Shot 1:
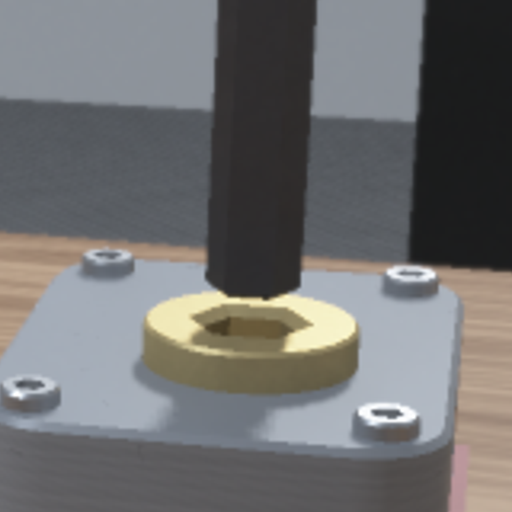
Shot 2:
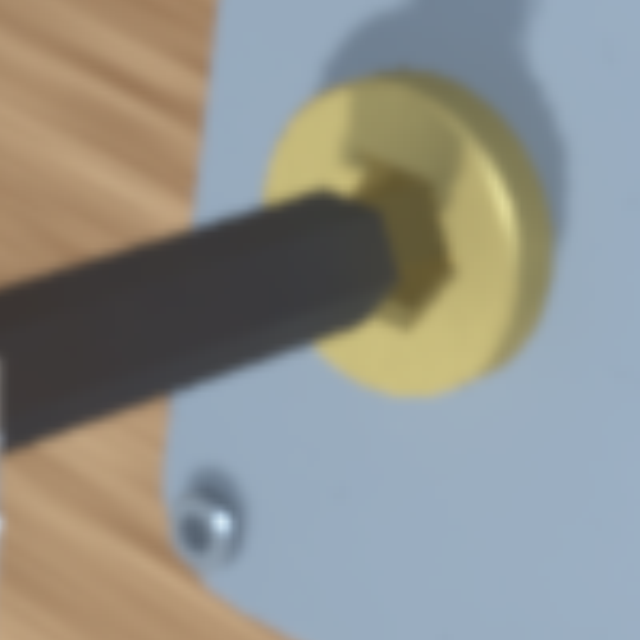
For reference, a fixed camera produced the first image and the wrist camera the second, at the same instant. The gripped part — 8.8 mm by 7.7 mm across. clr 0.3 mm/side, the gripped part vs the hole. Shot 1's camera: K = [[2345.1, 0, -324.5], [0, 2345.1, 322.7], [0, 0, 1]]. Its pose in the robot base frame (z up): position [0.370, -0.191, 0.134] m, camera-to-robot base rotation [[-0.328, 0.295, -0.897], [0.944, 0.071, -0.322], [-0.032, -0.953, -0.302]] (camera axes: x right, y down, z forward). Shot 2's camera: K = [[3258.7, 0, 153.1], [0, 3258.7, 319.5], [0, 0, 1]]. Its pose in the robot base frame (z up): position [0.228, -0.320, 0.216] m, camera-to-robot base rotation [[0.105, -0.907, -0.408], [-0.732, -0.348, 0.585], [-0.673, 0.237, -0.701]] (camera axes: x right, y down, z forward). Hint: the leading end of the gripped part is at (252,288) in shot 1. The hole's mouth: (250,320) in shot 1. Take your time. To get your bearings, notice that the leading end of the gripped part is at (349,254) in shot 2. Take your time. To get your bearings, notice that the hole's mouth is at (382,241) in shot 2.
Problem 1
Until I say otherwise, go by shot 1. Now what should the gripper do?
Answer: It's lined up and straight, so guide it straight in.

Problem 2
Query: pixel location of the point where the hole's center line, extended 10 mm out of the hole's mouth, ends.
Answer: (255,219)

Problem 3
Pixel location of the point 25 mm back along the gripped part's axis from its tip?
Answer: (265,27)

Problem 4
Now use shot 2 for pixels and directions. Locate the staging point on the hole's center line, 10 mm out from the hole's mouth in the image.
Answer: (277,278)

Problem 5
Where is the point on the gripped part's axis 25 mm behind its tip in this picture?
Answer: (63,350)

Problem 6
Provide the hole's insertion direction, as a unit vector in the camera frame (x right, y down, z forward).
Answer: [0.67, -0.24, 0.70]

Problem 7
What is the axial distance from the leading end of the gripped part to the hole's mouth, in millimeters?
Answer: 3.2 mm

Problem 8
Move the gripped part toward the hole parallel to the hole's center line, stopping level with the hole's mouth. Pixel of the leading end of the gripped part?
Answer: (382,243)

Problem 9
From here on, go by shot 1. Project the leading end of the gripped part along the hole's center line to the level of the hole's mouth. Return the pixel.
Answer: (250,320)
